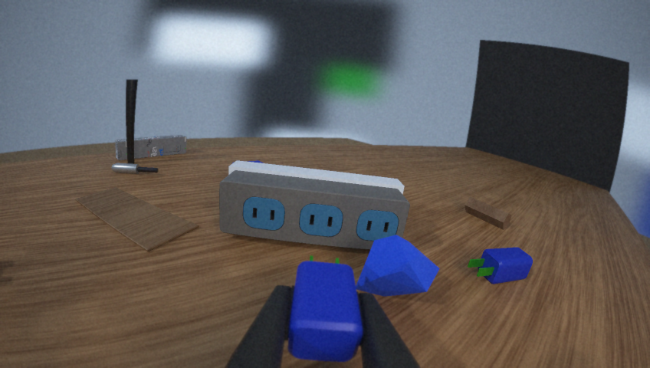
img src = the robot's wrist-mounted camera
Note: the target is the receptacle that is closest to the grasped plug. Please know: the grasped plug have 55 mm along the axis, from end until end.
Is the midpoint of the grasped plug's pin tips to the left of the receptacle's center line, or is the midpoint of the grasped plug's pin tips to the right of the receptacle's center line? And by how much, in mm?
1.8 mm right

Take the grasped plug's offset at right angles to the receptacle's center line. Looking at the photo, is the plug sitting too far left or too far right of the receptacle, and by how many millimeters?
Too far right, 1.8 mm

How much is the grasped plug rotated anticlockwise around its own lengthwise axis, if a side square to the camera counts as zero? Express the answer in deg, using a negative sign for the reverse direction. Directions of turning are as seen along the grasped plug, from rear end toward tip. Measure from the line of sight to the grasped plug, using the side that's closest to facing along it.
-7.0
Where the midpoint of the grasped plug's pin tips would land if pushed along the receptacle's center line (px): (323, 214)

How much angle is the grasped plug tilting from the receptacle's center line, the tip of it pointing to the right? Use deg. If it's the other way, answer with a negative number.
-0.1
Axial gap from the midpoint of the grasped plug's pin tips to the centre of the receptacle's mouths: 62.2 mm

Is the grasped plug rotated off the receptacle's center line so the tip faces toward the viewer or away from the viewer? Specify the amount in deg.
1.0 degrees toward
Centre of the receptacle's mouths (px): (321, 220)
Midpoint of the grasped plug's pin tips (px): (323, 261)
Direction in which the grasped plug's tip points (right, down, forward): [-0.01, -0.30, 0.96]
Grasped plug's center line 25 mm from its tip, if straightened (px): (323, 292)

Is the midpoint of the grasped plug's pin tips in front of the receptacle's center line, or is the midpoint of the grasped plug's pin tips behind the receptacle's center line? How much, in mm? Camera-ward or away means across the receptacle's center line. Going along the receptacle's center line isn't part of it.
4.7 mm in front

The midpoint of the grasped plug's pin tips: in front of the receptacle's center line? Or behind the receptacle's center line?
In front
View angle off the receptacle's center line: 23.6 degrees
